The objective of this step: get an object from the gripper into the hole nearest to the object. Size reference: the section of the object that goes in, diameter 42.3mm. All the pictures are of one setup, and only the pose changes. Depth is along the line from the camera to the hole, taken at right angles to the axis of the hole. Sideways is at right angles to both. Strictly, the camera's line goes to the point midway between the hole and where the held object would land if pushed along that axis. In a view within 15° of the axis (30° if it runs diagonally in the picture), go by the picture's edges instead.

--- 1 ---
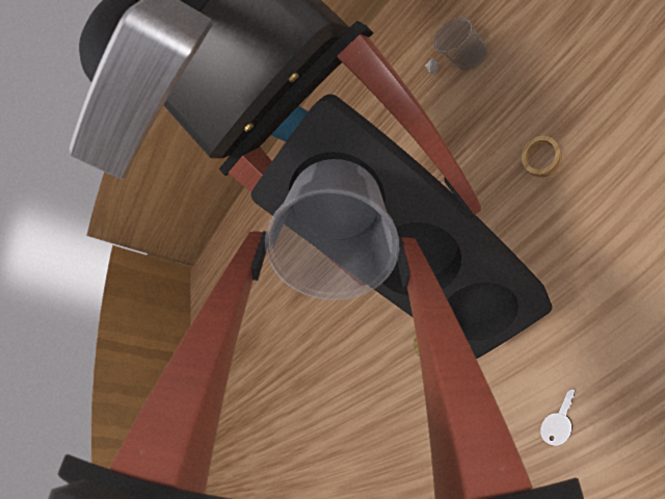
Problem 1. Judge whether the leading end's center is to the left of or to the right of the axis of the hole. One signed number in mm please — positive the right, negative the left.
0.4
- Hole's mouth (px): (335, 198)
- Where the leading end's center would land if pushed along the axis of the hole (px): (336, 199)
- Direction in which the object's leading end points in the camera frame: [0.06, -0.56, 0.83]

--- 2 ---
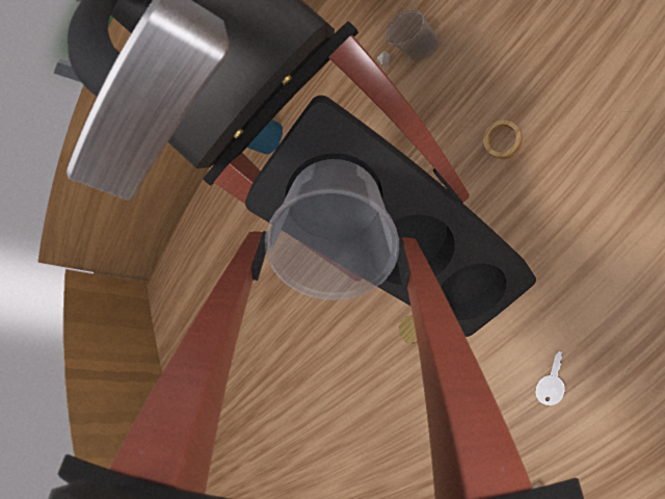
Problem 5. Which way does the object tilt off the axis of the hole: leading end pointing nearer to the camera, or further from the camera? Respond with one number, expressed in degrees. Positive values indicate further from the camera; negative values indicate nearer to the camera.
1
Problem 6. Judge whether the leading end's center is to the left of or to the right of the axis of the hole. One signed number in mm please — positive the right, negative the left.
0.2
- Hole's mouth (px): (334, 199)
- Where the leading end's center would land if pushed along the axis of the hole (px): (334, 198)
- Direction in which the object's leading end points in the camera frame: [0.05, -0.56, 0.83]

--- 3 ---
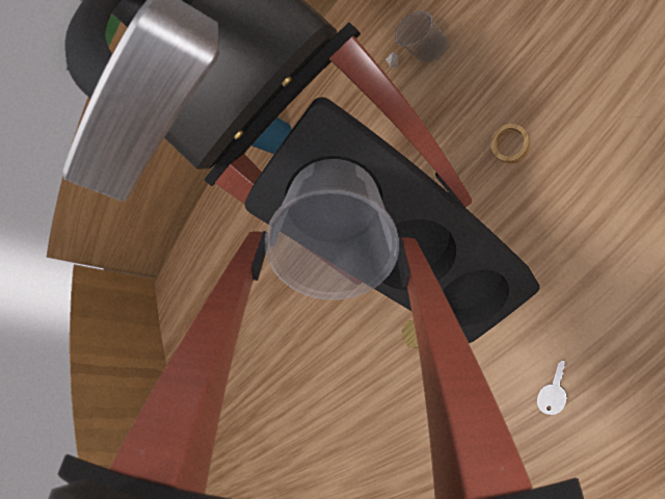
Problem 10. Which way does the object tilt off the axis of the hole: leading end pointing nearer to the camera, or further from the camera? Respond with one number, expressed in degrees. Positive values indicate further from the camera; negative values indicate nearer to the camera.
0
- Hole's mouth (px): (333, 202)
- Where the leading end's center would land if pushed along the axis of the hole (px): (333, 200)
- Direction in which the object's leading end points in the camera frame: [0.04, -0.56, 0.83]

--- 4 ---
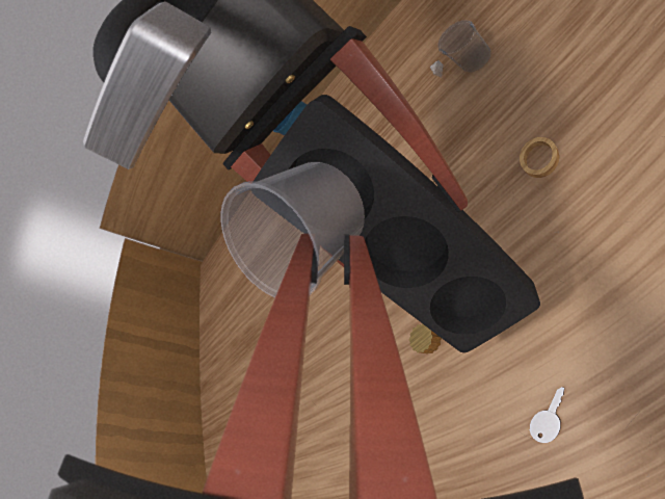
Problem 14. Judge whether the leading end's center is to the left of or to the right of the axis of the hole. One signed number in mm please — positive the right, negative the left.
1.2
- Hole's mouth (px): (328, 192)
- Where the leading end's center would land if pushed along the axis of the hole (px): (332, 189)
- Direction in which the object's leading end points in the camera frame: [0.55, -0.45, 0.70]

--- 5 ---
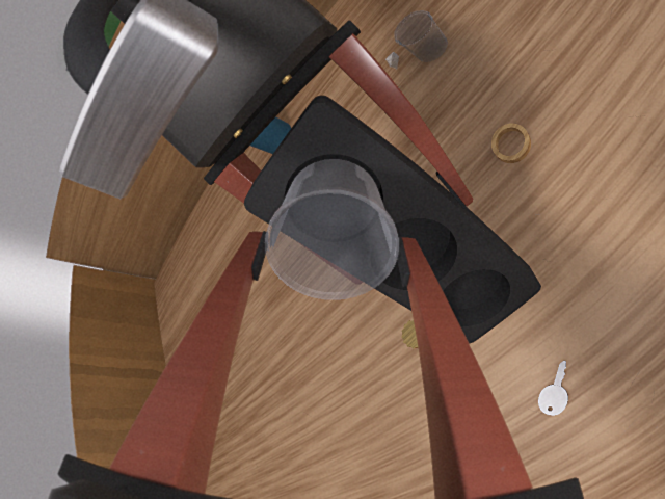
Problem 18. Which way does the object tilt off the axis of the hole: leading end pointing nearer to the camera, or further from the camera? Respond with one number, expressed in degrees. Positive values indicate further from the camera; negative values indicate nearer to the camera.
0
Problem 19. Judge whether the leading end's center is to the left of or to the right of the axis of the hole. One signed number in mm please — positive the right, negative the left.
0.0
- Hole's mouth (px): (333, 200)
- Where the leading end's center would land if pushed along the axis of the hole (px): (333, 200)
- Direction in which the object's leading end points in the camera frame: [0.04, -0.56, 0.83]

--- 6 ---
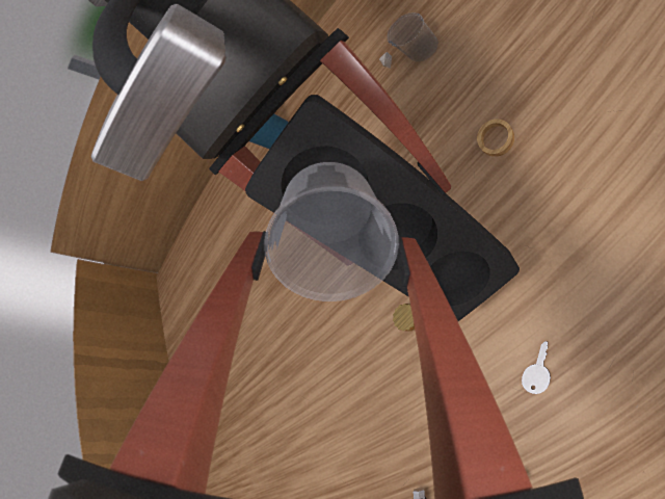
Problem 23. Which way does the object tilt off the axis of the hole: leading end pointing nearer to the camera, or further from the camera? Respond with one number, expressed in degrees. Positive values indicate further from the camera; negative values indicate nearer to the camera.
4
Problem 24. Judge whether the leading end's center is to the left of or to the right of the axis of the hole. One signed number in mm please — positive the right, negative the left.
2.6
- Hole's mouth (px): (324, 187)
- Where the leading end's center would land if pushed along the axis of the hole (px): (329, 184)
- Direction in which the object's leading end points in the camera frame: [-0.03, -0.51, 0.86]

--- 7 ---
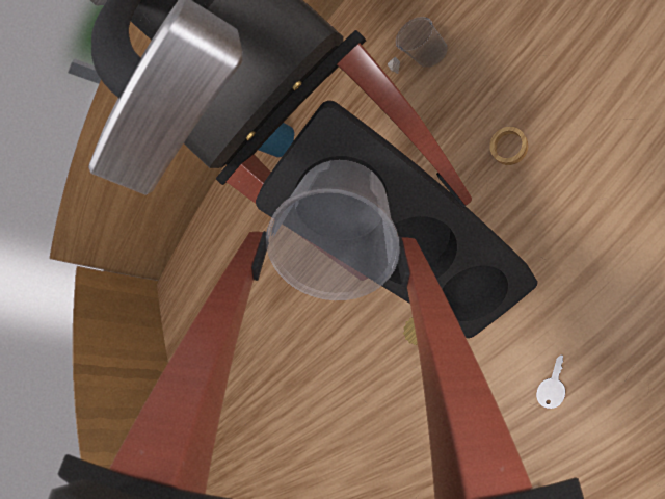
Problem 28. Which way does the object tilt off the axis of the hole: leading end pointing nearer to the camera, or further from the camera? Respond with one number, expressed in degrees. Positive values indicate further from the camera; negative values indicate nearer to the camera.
0
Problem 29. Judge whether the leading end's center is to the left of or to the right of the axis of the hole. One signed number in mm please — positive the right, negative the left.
0.4
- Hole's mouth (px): (340, 200)
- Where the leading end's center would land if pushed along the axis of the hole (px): (341, 193)
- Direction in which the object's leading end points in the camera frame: [0.13, -0.55, 0.83]
